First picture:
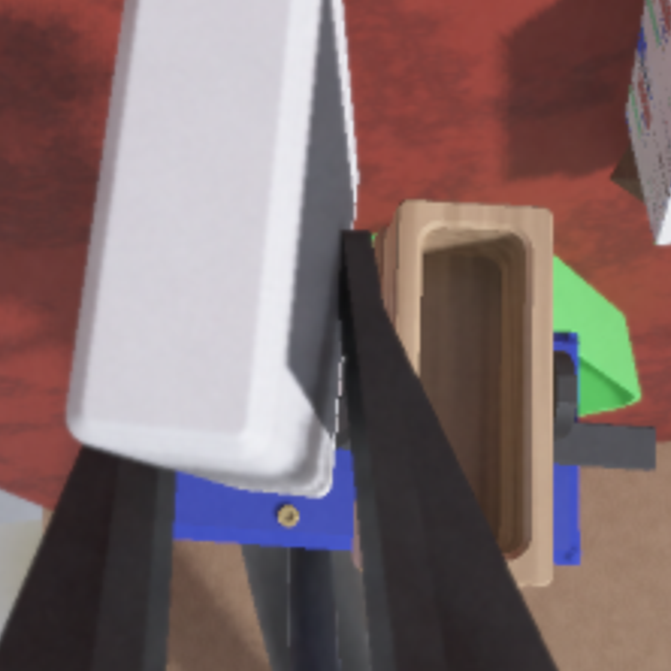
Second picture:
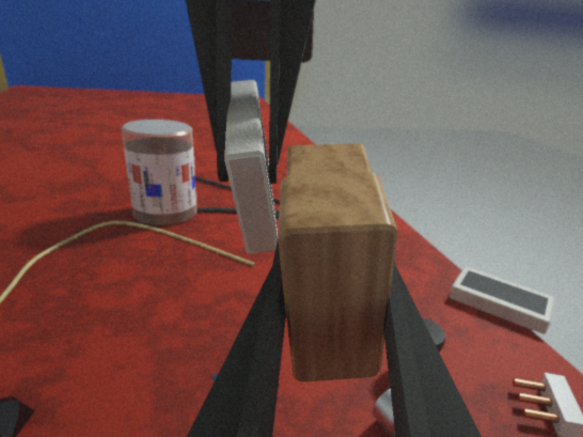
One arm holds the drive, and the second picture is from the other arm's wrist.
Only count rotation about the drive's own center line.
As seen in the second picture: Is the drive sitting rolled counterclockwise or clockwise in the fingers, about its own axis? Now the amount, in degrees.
7 degrees counterclockwise
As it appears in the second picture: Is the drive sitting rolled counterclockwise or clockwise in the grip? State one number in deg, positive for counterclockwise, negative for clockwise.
7
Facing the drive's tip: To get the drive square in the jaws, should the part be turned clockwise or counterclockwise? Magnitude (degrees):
7 degrees clockwise
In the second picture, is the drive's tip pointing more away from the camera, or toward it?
toward
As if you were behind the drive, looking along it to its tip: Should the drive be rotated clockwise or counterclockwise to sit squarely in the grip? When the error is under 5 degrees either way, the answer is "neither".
counterclockwise
